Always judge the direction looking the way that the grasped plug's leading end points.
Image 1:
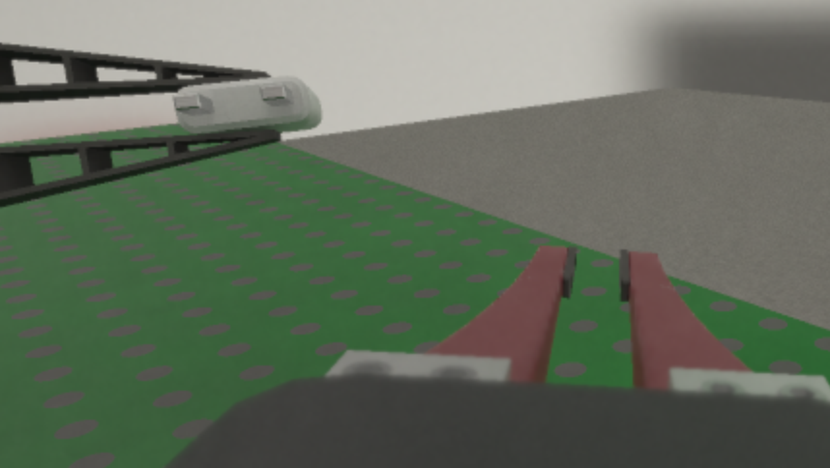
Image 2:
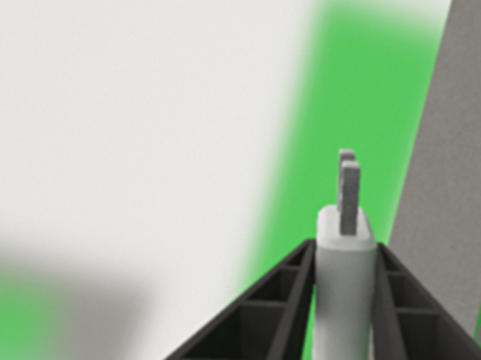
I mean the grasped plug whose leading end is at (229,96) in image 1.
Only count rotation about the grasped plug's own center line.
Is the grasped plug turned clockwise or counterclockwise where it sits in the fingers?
Clockwise
